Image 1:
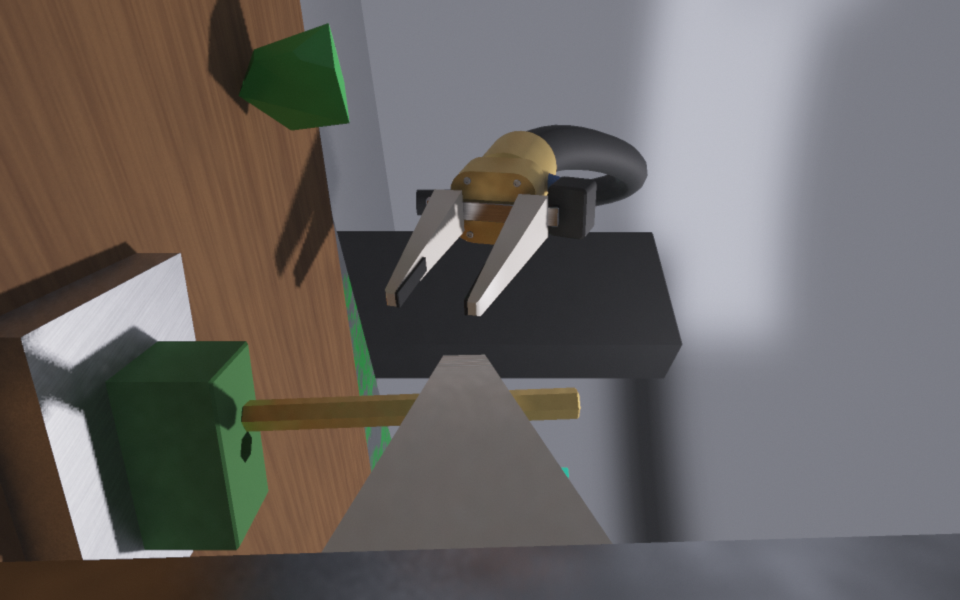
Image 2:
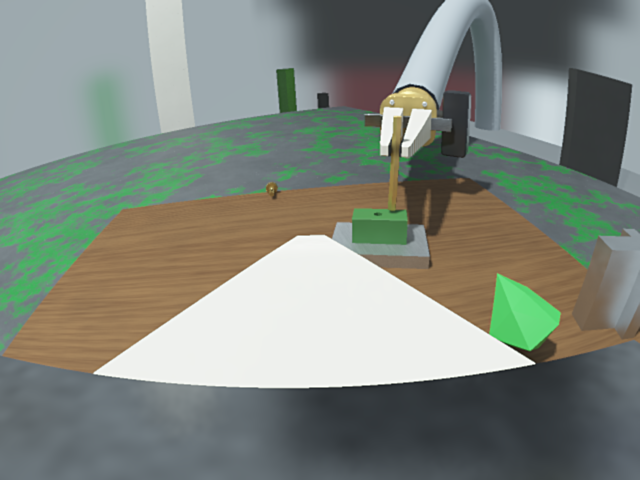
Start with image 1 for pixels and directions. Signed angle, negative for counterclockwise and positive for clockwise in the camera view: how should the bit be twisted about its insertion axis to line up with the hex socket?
-8°

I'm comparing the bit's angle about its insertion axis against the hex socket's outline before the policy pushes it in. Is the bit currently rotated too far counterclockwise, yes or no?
No.

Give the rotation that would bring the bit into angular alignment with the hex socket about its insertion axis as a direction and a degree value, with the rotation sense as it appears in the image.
anticlockwise 8 deg

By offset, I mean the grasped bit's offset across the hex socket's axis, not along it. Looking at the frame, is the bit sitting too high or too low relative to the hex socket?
Too high

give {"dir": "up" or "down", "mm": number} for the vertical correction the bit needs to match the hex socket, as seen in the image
{"dir": "down", "mm": 6.8}

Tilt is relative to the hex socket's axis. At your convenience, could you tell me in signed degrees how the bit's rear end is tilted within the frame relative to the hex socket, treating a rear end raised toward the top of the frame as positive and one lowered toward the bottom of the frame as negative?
+2°

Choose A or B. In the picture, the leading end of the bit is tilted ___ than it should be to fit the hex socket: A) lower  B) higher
A

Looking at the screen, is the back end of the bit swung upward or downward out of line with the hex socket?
upward

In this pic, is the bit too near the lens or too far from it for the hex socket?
Too near
